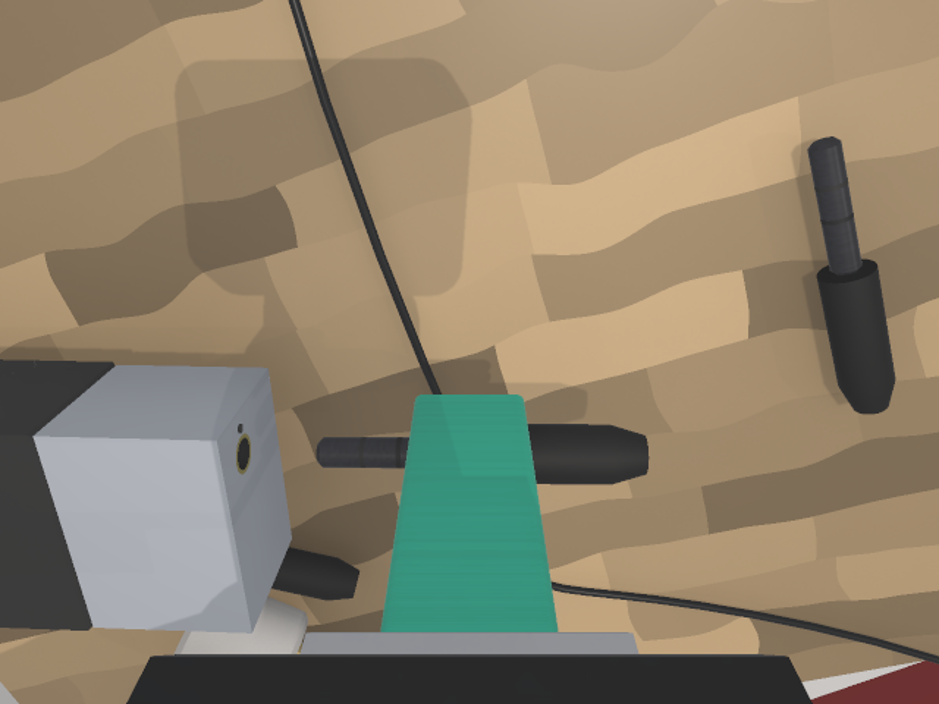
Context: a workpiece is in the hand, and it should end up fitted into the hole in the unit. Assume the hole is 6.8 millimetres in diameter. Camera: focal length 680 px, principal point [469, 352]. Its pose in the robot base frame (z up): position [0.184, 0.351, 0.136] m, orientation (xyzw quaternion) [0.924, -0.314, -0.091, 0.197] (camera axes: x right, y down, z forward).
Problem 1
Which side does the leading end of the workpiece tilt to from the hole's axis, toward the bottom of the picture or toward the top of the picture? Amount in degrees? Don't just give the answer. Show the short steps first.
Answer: Leading end at [319, 452]
50 mm back along its center line: [561, 454]
If it were straight, that would be at [561, 458]
The difference has a component of 4.1 px toward the top of the picture
At about 4.97 px/mm, that's 4.1 / 4.97 = 0.8 mm
Its rear end leans asin(0.8 / 50) = 1° that way, so its leading end points toward the bottom of the picture
So: down, 1°
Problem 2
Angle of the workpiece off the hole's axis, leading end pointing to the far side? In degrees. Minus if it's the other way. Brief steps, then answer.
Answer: If it were straight, the workpiece would be seen about 76° from end-on
It's seen about 74° from end-on
Its rear end leans 76 - 74 = 2° to the near side, so its leading end points to the far side
So: 2
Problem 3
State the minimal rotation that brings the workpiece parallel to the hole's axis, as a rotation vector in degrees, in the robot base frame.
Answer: [1, 1, -2]
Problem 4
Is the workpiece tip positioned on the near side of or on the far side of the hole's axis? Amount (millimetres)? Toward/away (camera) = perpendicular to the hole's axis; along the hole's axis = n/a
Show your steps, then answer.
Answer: Leading end at [319, 452], hole at [243, 453]
Gap along the axis ≈ 16.4 mm
Pushed straight in, it lands at [241, 450]
Its miss has a component of 2.5 px to the near side
Scale that way ≈ 1.75 px/mm
Offset = 2.5 / 1.75 = 1.4 mm
So: near side, 1.4 mm
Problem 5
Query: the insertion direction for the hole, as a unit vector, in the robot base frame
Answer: [-0.79, 0.62, 0.00]
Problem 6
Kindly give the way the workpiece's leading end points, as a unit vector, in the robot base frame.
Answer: [-0.81, 0.59, -0.02]
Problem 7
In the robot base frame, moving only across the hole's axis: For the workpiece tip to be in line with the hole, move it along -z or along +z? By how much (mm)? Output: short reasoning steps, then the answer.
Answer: Move toward the bottom of the picture ≈ 0.7 mm, along [-0.51, -0.65, 0.56]
Move to the far side ≈ 1.4 mm, along [-0.34, -0.44, -0.83]
z: 0.7 × 0.56 + 1.4 × -0.83 = -0.8 mm
So: -z, 0.8 mm
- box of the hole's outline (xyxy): [237, 437, 249, 470]
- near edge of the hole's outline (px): [237, 453]
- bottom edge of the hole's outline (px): [242, 470]
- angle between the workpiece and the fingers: 86°
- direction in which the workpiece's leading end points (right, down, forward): [-1.00, 0.00, 0.07]
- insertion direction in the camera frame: [-1.00, -0.02, 0.04]
